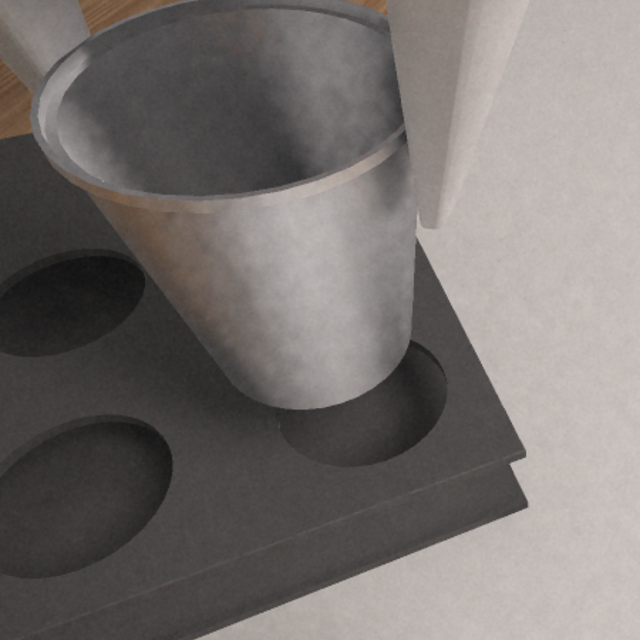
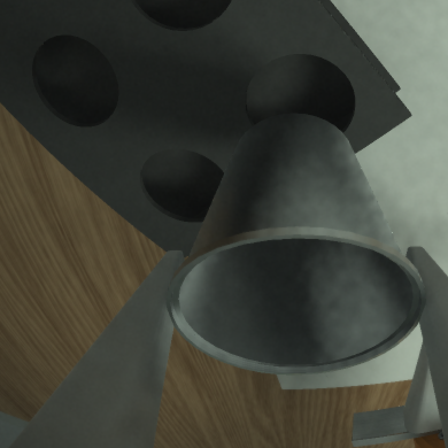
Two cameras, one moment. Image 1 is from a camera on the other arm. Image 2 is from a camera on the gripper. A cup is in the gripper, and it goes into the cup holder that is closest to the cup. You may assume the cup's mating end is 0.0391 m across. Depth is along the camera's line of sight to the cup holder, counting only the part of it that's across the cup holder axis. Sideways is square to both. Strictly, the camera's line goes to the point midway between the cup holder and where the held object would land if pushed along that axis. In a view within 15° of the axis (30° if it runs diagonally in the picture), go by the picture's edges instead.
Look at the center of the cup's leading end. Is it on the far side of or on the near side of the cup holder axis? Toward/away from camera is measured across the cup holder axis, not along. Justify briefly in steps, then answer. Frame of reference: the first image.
The first image: leading end at (317, 333), cup holder at (362, 395)
The second image: leading end at (293, 165), cup holder at (300, 105)
Let g be the gap along the axis, d the offset away from the first image's camera, and s the offset to the right in the first image
s ≈ -5.4 mm
In the first image it looks 15.1 mm out along the axis: 0.64 g + 0.77 d + 0.02 s = 15.1
In the second image it looks 19.4 mm out along the axis: 0.48 g - 0.68 d - 0.56 s = 19.4
Solving: g = 28.5 mm, d = -4.0 mm
=> Near side
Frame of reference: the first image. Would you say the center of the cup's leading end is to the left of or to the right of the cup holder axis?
Left
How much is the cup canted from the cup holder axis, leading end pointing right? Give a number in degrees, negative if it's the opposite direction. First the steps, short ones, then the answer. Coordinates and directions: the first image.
Leading end at (317, 333)
50 mm back along its center line: (255, 128)
If it were straight, that would be at (247, 124)
The difference has a component of 6.6 px right
At about 6.53 px/mm, that's 6.6 / 6.53 = 1.0 mm
Its back end leans asin(1.0 / 50) = 1° that way, so its leading end points left
=> -1
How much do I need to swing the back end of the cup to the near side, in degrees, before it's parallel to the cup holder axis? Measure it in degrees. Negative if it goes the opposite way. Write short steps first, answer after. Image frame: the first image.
If it were straight, the cup would be seen about 45° from end-on
It's seen about 43° from end-on
Its back end leans 45 - 43 = 2° to the near side, so its leading end points to the far side
=> -2
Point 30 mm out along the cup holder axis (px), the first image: (337, 309)
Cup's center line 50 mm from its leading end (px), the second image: (295, 291)
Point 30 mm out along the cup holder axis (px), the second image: (299, 151)
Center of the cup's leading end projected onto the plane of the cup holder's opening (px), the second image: (295, 120)
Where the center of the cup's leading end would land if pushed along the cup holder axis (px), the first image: (344, 414)
